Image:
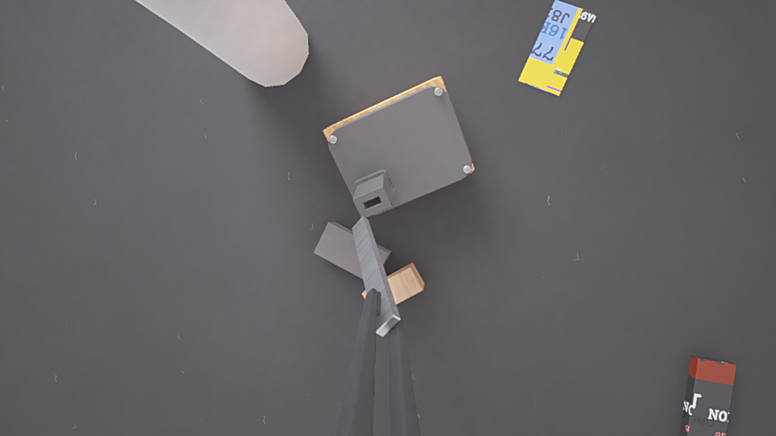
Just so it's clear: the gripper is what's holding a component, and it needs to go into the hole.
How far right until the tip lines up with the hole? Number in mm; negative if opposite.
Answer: 5.0
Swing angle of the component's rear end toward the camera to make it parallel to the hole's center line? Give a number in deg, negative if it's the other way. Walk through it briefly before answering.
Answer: Tip at (359, 223)
50 mm back along its center line: (373, 271)
If it were straight, that would be at (351, 263)
The difference has a component of 5.7 px away from the camera
At about 2.03 px/mm, that's 5.7 / 2.03 = 2.8 mm
Its rear end leans asin(2.8 / 50) = 3° that way, so its tip points toward the camera
So: 3
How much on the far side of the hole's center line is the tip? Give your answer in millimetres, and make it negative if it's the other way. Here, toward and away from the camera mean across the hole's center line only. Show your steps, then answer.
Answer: Tip at (359, 223), hole at (372, 203)
Gap along the axis ≈ 6.1 mm
Pushed straight in, it lands at (360, 220)
Its miss has a component of 18.6 px away from the camera
Scale that way ≈ 1.63 px/mm
Offset = 18.6 / 1.63 = 11.4 mm
So: 11.4
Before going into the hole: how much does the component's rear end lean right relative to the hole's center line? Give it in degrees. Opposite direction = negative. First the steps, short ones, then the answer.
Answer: Tip at (359, 223)
50 mm back along its center line: (373, 271)
If it were straight, that would be at (351, 263)
The difference has a component of 22.6 px right
At about 2.28 px/mm, that's 22.6 / 2.28 = 9.9 mm
Its rear end leans asin(9.9 / 50) = 11° that way, so its tip points left
So: 11
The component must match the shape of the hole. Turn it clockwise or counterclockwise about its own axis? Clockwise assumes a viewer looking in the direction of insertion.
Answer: clockwise
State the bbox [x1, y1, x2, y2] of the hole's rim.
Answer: [363, 196, 381, 209]
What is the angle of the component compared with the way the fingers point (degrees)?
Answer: 12
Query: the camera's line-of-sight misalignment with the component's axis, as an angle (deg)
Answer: 26
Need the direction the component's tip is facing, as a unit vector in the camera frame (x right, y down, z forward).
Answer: [-0.19, -0.41, 0.89]
